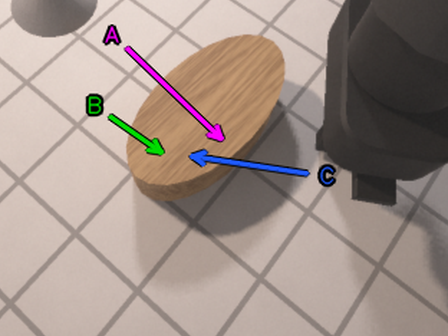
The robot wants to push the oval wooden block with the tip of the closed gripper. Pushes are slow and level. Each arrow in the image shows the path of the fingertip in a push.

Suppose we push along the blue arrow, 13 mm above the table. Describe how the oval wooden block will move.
It slides, and turns clockwise by about 30° (seen from above).
